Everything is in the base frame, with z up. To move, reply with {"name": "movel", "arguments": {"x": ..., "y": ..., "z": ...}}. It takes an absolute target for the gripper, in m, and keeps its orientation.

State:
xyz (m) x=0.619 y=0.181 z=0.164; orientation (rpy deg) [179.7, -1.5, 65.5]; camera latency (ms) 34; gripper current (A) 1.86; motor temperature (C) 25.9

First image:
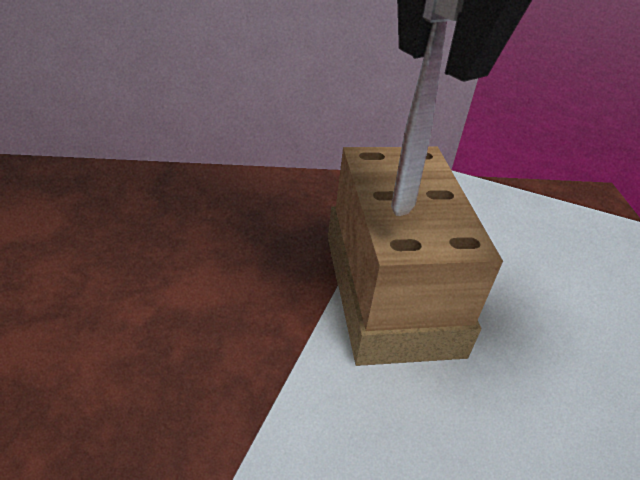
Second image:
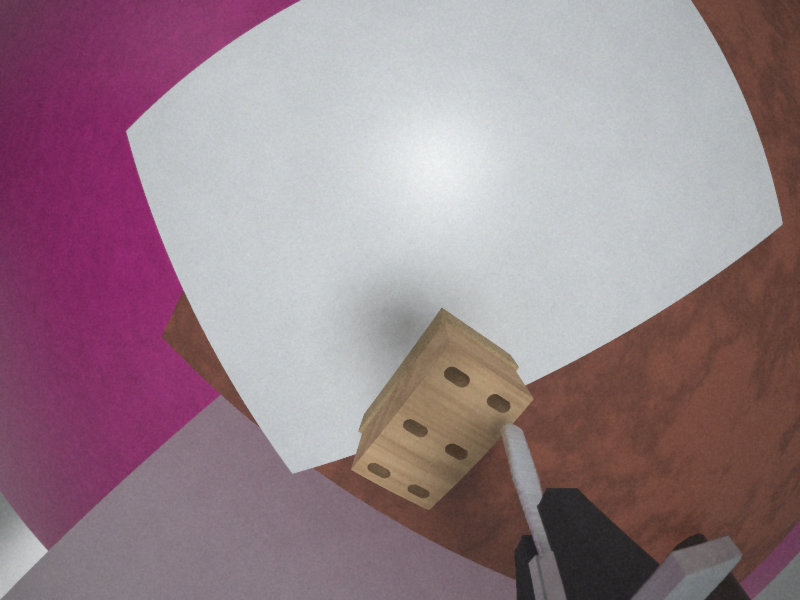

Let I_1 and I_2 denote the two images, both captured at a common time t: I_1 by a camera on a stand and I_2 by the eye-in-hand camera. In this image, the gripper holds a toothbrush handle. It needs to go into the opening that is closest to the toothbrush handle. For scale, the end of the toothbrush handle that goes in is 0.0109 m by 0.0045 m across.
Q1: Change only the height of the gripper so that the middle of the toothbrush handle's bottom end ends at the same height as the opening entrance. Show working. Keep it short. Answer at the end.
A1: Now at x=0.619 y=0.181 z=0.164
Move by x=0.000 y=0.000 z=-0.016
x: 0.619 + 0.000 = 0.619
y: 0.181 + 0.000 = 0.181
z: 0.164 - 0.016 = 0.148
Answer: {"name": "movel", "arguments": {"x": 0.619, "y": 0.181, "z": 0.148}}
